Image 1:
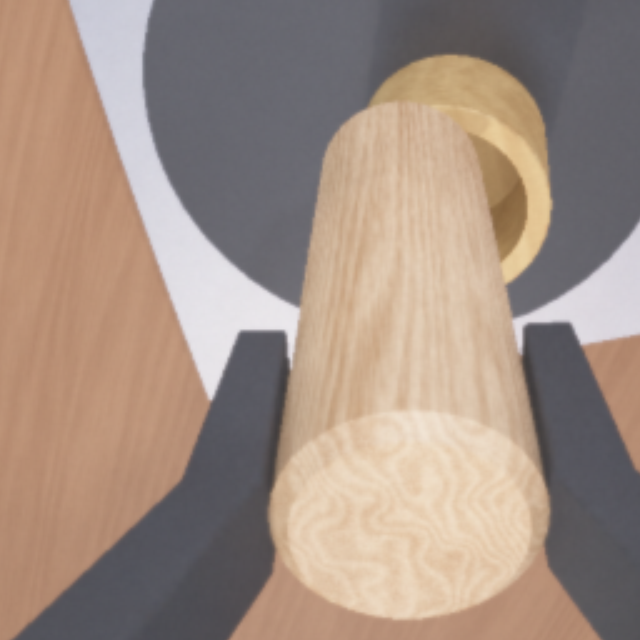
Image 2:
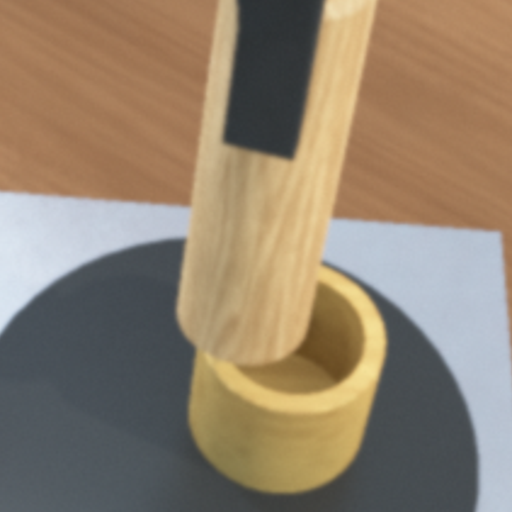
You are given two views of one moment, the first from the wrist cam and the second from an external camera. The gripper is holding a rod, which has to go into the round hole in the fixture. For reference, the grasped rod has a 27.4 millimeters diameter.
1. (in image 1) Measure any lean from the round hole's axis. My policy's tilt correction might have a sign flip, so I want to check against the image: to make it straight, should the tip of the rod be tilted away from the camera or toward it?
The tip should be tilted toward the camera.
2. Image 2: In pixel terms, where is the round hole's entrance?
(293, 333)
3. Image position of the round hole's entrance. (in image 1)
(443, 207)
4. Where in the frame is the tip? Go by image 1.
(400, 172)
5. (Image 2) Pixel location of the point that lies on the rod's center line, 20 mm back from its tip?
(253, 255)
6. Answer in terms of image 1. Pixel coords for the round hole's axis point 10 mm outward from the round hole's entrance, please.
(439, 231)
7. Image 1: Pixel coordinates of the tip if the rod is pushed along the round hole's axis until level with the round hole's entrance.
(405, 153)
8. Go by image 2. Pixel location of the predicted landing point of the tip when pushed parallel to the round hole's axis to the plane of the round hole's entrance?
(237, 345)
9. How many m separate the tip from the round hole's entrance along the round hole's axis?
0.009 m
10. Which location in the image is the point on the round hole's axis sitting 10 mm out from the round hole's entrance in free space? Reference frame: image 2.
(298, 305)
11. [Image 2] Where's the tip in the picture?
(241, 321)
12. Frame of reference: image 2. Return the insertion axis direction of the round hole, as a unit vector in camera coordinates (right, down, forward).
[-0.08, 0.63, 0.77]
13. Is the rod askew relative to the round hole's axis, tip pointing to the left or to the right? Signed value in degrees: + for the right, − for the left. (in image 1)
-6.1
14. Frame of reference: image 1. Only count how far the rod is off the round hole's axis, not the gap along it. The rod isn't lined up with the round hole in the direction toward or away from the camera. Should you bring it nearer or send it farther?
Farther
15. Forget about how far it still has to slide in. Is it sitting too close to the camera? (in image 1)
Yes
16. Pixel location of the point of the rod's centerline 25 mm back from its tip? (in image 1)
(402, 233)
